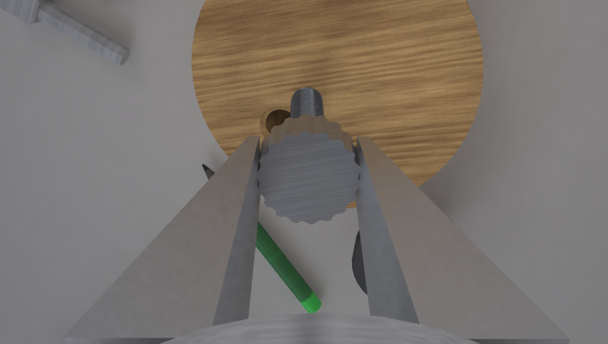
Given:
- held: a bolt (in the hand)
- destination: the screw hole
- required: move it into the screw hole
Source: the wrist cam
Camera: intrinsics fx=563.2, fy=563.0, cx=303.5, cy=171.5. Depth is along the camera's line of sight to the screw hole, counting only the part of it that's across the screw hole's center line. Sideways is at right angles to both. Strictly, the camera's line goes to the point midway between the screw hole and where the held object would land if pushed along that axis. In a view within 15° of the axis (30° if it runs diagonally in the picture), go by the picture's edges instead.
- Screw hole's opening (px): (280, 126)
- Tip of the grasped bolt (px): (306, 101)
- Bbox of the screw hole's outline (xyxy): [264, 111, 296, 141]
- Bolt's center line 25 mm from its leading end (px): (307, 128)
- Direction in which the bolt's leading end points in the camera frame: [0.00, -0.46, 0.89]
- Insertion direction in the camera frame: [0.19, -0.43, 0.88]
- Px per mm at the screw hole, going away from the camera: 2.4
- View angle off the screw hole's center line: 25°
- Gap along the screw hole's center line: 1 mm
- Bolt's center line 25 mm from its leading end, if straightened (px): (292, 126)
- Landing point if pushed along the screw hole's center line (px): (307, 100)
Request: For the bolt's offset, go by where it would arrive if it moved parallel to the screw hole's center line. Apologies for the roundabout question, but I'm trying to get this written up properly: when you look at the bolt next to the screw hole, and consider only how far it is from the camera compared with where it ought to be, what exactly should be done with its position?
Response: Move it farther from the camera
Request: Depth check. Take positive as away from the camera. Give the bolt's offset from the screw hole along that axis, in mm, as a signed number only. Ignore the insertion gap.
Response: -15
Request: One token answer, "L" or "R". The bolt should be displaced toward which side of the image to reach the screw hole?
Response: L
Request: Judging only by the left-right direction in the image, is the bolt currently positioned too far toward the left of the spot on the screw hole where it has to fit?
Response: No
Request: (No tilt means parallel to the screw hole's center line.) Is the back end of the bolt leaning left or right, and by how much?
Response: Right, 10°
